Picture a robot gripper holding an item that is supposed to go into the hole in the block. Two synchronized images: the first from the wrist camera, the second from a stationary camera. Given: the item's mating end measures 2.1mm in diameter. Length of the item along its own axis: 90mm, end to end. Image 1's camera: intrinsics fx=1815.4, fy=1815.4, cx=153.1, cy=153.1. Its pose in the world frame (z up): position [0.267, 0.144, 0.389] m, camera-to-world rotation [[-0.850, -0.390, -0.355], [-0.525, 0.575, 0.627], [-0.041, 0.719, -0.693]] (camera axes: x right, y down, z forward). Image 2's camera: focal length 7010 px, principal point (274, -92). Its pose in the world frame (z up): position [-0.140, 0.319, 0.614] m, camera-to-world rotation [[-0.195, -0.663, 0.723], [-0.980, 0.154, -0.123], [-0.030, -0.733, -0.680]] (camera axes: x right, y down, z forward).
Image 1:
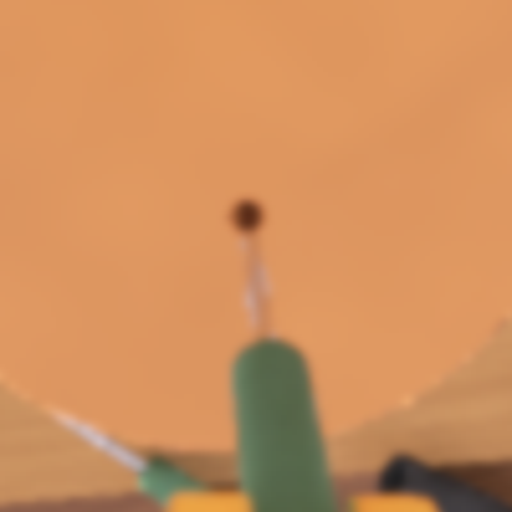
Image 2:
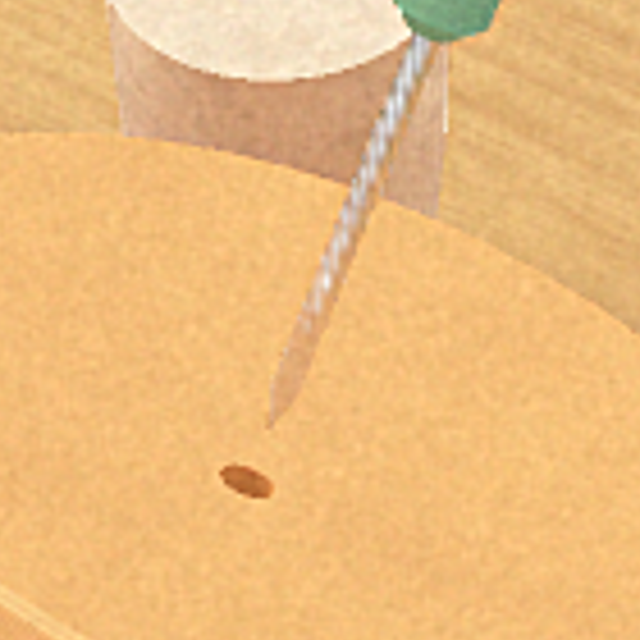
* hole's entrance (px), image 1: (247, 216)
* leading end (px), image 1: (249, 232)
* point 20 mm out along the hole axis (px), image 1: (257, 289)
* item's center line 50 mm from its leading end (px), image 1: (282, 459)
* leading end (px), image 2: (269, 427)
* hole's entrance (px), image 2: (247, 481)
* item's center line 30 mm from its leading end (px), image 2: (417, 61)
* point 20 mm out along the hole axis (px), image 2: (344, 241)
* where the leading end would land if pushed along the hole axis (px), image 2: (247, 481)
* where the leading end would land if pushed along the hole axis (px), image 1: (247, 216)
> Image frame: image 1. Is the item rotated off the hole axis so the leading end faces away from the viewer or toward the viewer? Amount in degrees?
0 deg
